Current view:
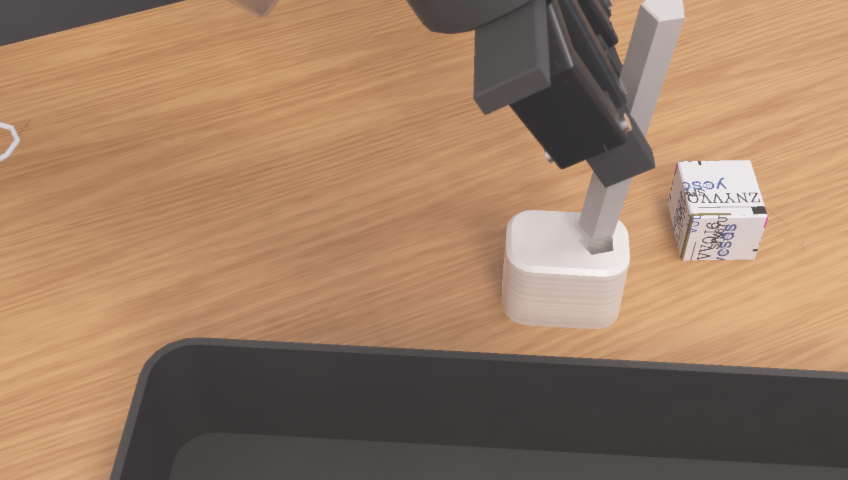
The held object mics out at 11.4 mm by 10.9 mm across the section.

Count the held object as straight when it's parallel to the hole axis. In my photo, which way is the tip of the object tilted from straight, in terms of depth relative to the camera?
Away from the camera
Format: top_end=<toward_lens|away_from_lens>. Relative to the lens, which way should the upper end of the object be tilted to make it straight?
top_end=away_from_lens
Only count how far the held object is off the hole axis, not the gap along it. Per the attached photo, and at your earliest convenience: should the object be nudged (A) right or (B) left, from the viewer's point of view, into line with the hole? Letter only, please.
A
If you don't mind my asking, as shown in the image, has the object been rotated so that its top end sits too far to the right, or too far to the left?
Its top end sits 5° too far to the right.
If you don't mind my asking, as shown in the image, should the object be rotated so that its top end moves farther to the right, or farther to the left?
Its top end should move 5° farther to the left.
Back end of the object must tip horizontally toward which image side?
Left
